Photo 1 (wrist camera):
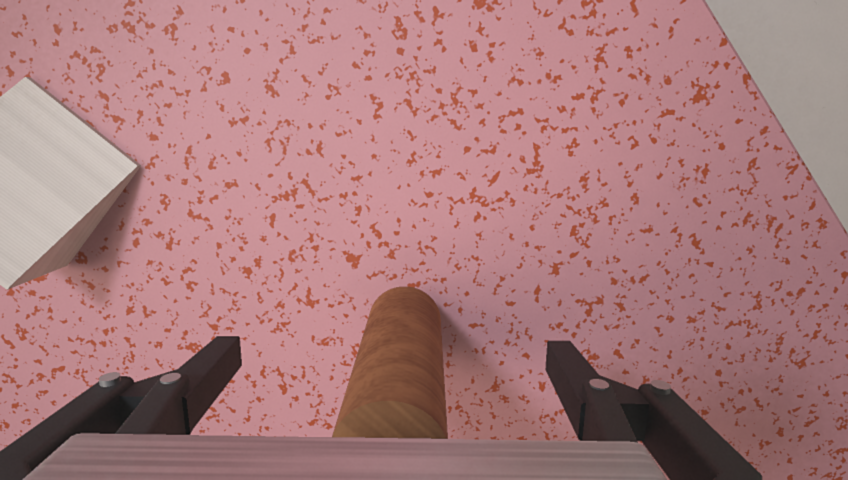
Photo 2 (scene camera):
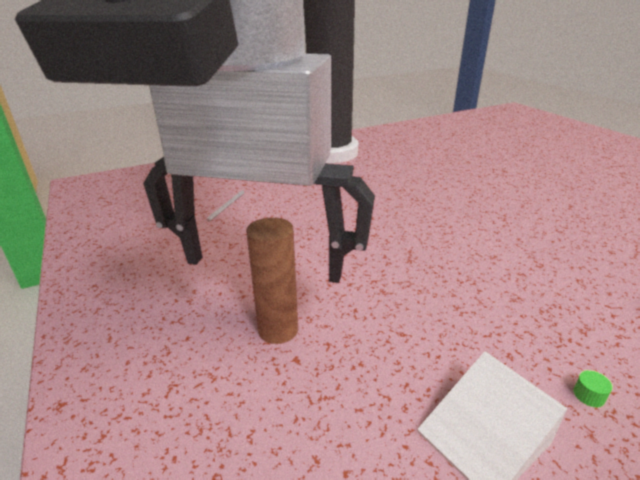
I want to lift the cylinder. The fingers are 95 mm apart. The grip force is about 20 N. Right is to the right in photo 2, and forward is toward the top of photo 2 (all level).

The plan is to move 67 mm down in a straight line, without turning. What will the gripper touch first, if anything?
The cylinder
